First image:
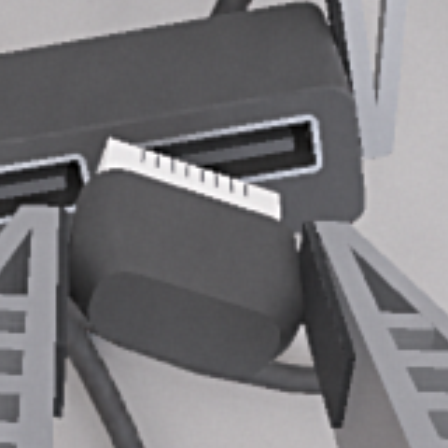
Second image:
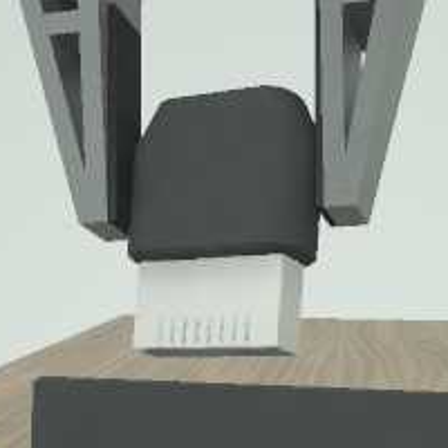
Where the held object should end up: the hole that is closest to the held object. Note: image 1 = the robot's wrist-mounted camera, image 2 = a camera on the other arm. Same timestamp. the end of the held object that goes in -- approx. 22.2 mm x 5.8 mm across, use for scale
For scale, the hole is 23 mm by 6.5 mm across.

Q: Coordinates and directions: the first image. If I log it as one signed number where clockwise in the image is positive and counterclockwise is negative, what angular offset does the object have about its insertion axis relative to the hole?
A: 29.3°
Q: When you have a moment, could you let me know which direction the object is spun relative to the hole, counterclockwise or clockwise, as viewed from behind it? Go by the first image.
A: Clockwise
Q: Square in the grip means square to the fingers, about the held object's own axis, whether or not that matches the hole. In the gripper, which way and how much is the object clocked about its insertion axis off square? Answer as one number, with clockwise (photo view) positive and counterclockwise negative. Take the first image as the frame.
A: 14.4°
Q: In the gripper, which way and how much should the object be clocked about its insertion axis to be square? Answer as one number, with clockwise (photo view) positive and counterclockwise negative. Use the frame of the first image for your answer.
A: -14.4°
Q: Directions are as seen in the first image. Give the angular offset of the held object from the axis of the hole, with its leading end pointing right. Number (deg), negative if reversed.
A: +2.4
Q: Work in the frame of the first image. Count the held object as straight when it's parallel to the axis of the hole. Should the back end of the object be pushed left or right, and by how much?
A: Right, 2.4°
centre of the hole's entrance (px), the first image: (224, 157)
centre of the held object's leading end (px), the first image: (186, 185)
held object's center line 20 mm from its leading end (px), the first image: (185, 265)
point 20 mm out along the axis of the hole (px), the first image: (234, 232)
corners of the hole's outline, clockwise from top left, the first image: (131, 149), (311, 119), (317, 165), (140, 195)
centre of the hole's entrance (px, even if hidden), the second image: (173, 388)
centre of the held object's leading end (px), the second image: (213, 352)
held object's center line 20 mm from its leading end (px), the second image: (224, 200)
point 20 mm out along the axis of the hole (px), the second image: (177, 235)
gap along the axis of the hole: 5.0 mm
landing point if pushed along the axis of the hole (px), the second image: (212, 390)
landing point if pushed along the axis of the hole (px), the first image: (185, 168)
